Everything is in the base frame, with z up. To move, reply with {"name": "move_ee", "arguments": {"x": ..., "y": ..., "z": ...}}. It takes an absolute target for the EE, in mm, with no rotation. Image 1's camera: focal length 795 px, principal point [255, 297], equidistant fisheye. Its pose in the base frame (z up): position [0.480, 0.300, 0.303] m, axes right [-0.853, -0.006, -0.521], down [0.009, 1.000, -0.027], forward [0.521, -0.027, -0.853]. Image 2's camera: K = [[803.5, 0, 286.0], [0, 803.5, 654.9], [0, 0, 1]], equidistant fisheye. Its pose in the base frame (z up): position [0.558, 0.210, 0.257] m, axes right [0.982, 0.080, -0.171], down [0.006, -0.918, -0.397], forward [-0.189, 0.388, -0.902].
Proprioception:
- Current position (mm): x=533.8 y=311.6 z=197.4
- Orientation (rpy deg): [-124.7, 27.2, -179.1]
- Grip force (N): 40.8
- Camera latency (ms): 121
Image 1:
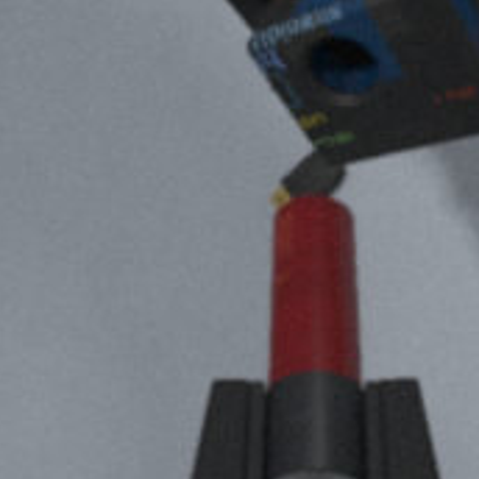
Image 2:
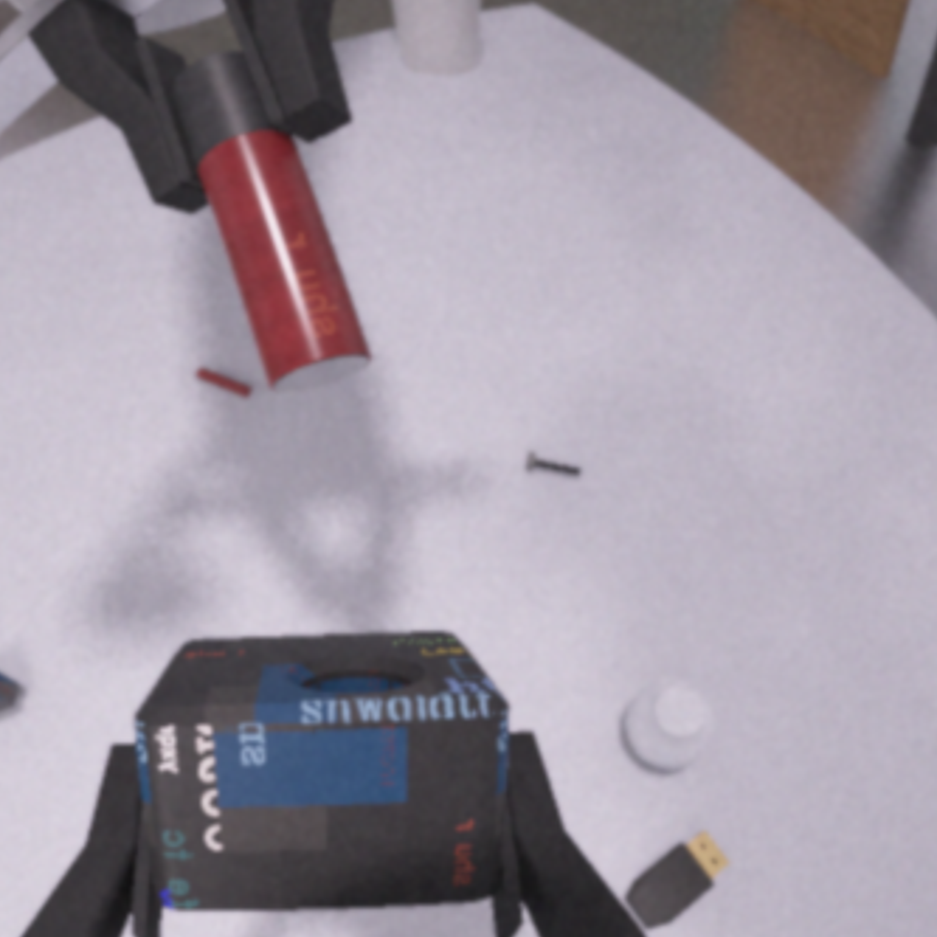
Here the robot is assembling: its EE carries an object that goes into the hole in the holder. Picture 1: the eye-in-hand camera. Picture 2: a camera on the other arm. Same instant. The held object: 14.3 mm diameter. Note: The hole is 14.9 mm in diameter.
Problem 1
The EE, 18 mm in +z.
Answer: {"name": "move_ee", "arguments": {"x": 533.8, "y": 311.6, "z": 215.4}}
